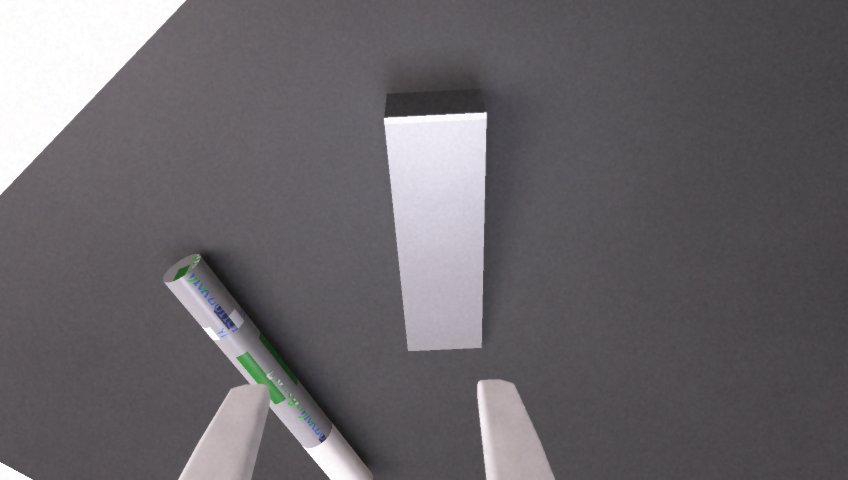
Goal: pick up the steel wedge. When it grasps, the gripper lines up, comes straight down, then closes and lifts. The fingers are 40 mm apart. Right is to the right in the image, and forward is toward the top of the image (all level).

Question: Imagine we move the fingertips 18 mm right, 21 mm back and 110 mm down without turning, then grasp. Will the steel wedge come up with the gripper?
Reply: Yes

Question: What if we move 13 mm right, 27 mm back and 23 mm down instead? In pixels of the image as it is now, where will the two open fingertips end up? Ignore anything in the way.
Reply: [353, 402] and [516, 399]
